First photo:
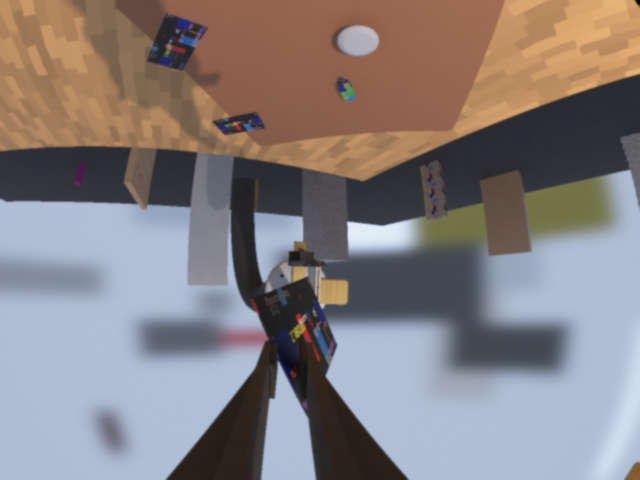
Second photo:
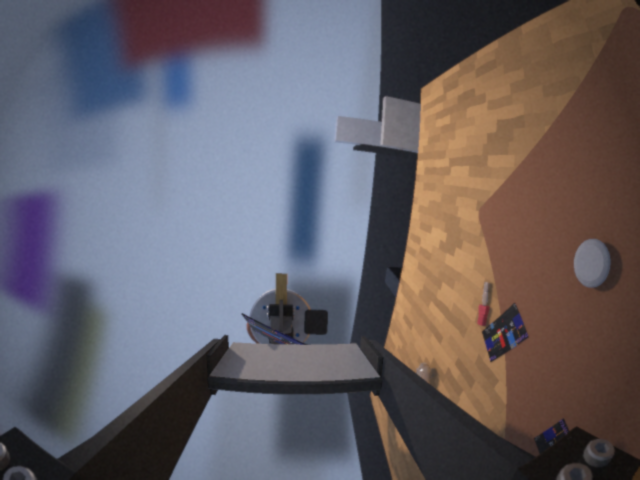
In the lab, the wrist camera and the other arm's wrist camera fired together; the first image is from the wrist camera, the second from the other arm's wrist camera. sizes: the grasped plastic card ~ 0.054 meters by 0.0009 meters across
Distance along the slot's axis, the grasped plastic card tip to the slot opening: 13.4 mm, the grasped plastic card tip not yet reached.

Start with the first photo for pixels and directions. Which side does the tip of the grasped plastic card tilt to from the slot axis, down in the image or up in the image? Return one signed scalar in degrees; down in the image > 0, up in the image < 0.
-4
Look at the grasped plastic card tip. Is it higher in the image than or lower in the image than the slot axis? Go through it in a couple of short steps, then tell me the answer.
Tip at (322, 311), slot at (317, 304)
Gap along the axis ≈ 13.4 mm
Pushed straight in, it lands at (318, 308)
Its miss has a component of 3.9 px down in the image
Scale that way ≈ 1.3 px/mm
Offset = 3.9 / 1.3 = 3.0 mm
Answer: lower
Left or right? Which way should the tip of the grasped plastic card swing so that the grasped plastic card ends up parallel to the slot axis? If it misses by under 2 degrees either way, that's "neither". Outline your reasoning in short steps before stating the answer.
Tip at (322, 311)
50 mm back along its center line: (304, 334)
If it were straight, that would be at (343, 327)
The difference has a component of 37.7 px left
At about 1.92 px/mm, that's 37.7 / 1.92 = 19.6 mm
Its back end leans asin(19.6 / 50) = 23° that way, so its tip points right
Answer: left
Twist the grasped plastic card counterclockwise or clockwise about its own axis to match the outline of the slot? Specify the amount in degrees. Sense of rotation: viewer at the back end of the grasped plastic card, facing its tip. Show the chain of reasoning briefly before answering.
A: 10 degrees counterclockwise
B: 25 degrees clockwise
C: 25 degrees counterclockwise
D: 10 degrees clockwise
Across its tip, its midline runs from (308, 278) to (336, 343)
Matched to the slot, that would run from (323, 275) to (321, 345)
So it's rolled about 25° counterclockwise
Answer: B
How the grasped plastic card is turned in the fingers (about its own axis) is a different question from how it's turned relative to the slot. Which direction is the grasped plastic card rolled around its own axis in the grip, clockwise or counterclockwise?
counterclockwise
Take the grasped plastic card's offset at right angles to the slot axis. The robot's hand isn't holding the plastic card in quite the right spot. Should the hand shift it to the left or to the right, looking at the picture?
It should shift it to the left.
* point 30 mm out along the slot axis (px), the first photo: (326, 311)
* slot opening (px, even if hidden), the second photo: (294, 348)
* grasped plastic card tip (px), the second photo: (288, 336)
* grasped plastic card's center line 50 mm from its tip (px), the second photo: (284, 342)
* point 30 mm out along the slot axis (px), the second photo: (294, 329)
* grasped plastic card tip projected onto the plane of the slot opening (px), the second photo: (288, 346)
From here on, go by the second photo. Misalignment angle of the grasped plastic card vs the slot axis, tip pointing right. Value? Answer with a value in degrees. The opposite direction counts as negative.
4
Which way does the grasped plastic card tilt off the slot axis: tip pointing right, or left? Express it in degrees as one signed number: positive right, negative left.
4
